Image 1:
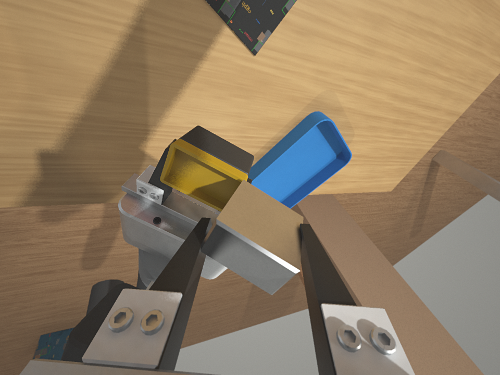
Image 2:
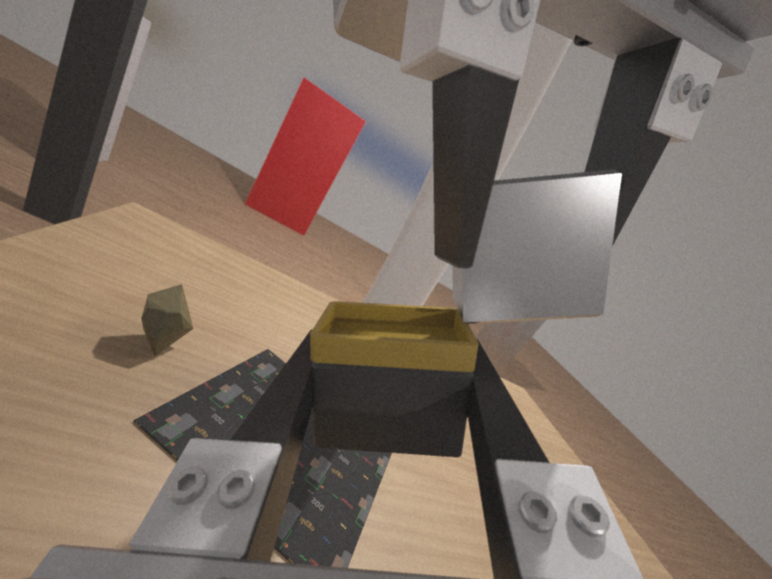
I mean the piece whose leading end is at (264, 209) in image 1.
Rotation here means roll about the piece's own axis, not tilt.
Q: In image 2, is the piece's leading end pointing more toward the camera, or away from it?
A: away
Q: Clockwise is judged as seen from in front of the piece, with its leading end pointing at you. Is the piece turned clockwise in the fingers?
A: no
